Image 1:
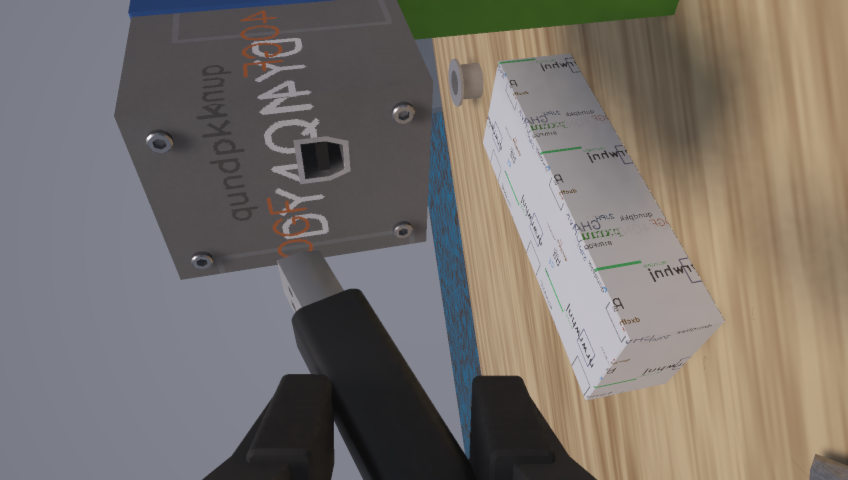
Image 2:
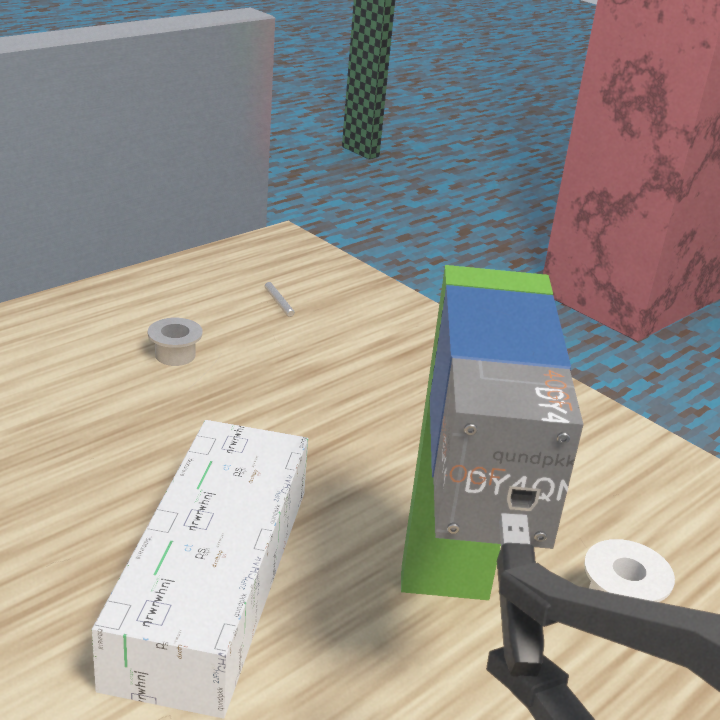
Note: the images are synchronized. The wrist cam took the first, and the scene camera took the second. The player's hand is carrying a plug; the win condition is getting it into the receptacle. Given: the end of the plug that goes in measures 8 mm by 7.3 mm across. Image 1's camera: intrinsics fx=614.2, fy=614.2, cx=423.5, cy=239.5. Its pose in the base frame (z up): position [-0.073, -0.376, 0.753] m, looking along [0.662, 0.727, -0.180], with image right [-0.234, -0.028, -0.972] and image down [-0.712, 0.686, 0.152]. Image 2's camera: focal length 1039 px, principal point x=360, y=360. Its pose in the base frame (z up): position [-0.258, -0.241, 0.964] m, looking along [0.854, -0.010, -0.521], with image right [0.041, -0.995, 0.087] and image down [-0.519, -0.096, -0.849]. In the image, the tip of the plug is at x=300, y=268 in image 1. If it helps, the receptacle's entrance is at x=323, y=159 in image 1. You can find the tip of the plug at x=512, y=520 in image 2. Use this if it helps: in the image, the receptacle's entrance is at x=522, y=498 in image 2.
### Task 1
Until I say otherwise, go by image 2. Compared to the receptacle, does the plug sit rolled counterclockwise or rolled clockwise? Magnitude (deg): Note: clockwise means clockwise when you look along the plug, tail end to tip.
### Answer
0.0 degrees
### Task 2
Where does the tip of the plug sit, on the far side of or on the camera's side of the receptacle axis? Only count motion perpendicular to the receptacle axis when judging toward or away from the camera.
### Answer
camera's side
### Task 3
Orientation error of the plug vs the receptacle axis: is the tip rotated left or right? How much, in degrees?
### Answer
right, 1.8 degrees
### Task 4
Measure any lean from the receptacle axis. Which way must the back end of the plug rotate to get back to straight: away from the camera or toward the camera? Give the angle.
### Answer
Toward the camera, 15.6°
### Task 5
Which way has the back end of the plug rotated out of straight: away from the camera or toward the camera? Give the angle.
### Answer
Away from the camera, 15.6°
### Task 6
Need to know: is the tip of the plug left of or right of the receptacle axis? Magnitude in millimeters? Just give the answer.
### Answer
left, 4 mm
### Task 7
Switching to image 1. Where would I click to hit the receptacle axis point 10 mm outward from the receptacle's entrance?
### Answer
x=330, y=195
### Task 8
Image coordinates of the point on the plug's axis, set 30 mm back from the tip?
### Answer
x=378, y=407
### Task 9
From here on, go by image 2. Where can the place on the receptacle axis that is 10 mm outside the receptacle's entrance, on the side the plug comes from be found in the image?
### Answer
x=525, y=518
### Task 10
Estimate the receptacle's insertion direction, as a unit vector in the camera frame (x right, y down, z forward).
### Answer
[0.04, -0.52, 0.85]
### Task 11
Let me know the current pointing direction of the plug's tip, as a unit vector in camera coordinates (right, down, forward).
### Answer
[0.02, -0.73, 0.68]
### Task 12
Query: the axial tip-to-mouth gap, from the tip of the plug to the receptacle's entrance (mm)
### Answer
20 mm
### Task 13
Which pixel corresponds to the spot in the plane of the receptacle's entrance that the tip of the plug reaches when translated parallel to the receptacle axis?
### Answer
x=506, y=480
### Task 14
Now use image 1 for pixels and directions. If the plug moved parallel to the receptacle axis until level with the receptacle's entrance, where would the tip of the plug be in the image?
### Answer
x=290, y=190
